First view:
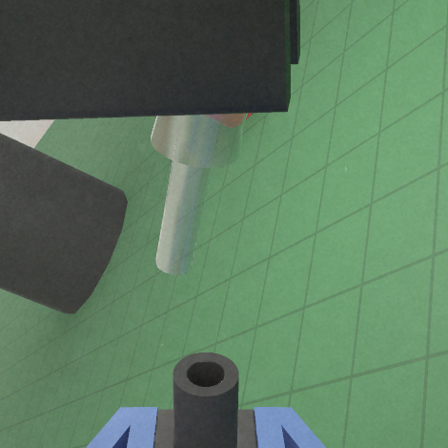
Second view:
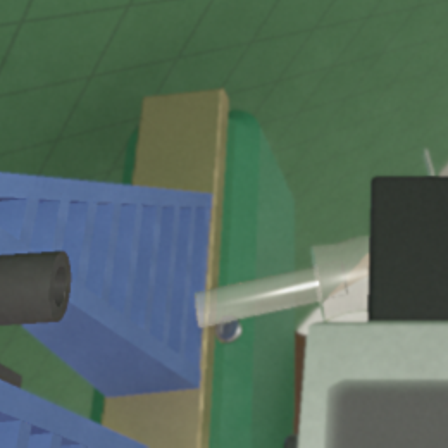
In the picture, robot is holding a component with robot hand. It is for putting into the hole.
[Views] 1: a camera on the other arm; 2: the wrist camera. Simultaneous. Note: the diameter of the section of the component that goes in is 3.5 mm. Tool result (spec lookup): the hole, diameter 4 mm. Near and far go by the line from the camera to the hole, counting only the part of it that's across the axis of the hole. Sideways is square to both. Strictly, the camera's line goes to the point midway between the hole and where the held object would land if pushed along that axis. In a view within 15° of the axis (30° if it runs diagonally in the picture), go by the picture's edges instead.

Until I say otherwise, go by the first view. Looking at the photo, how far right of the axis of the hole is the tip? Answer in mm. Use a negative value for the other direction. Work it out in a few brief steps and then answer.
Tip at [173, 264], hole at [205, 373]
Gap along the axis ≈ 14.5 mm
Pushed straight in, it lands at [176, 381]
Its miss has a component of 29.6 px left
Scale that way ≈ 9.43 px/mm
Offset = 29.6 / 9.43 = 3.1 mm
Final answer: -3.1

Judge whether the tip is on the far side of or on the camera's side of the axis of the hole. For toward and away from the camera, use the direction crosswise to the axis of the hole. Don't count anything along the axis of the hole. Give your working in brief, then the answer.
The first view: tip at [173, 264], hole at [205, 373]
The second view: tip at [197, 310], hole at [60, 285]
Let g be the gap along the axis, d the offset away from the first view's camera, and s the offset to the right in the first view
s ≈ -3.1 mm
In the first view it looks 10.2 mm out along the axis: 0.76 g + 0.65 d + 0.02 s = 10.2
In the second view it looks 13.8 mm out along the axis: 0.95 g - 0.29 d + 0.09 s = 13.8
Solving: g = 14.5 mm, d = -1.1 mm
Final answer: camera's side

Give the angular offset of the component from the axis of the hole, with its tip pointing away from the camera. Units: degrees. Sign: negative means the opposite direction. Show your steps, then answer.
If it were straight, the component would be seen about 58° from end-on
It's seen about 54° from end-on
Its tail end leans 58 - 54 = 4° towards the camera, so its tip points away from the camera
Final answer: 4
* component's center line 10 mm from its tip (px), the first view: [190, 174]
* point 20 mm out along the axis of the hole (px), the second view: [249, 273]
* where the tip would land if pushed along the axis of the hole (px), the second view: [58, 319]
